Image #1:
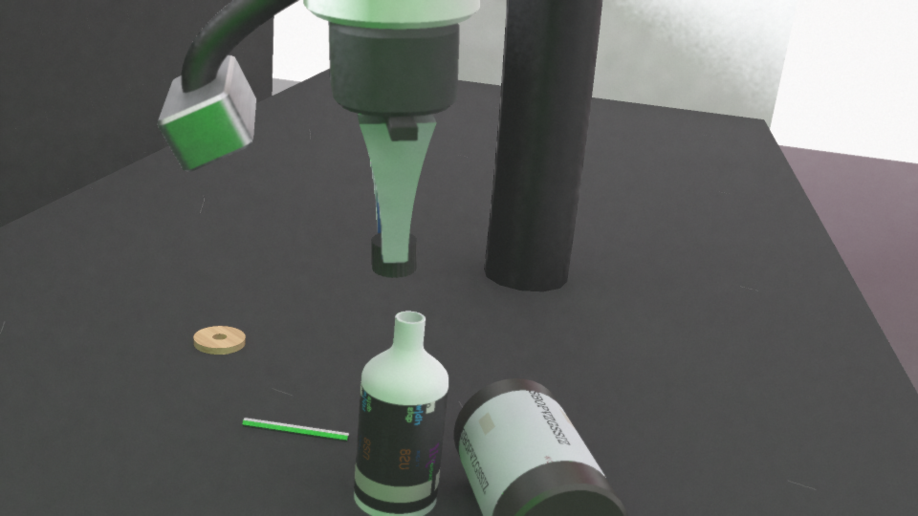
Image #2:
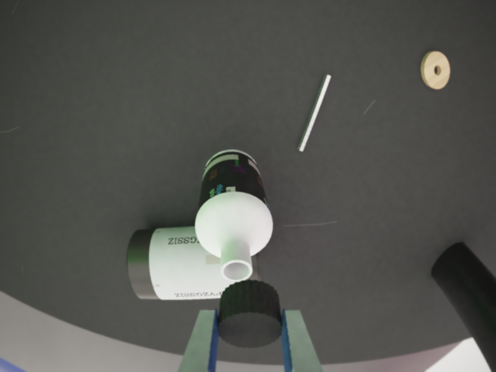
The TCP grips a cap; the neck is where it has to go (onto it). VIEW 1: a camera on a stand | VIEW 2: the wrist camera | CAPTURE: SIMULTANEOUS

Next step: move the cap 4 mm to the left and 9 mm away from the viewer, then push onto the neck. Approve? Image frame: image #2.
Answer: Not yet. Tilt the cap's back end 4 degrees to the right and 5 degrees away from the viewer, pivoting on its leading end. Then make that move, and slide it straight on.
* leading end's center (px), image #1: (394,267)
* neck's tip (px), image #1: (410,317)
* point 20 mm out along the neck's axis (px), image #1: (413,277)
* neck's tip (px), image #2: (236,271)
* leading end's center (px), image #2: (249,300)
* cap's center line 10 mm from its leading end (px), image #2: (249,322)
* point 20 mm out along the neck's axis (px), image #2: (238,308)
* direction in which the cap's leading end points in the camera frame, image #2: [0.00, -0.39, 0.92]
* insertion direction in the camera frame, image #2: [-0.08, -0.46, 0.88]
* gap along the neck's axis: 23 mm
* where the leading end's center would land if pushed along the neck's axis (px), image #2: (245,256)
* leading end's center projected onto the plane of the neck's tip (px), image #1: (390,313)

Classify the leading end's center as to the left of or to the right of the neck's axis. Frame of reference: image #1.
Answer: left

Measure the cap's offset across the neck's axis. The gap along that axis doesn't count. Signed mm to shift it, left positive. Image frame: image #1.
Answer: -9 mm
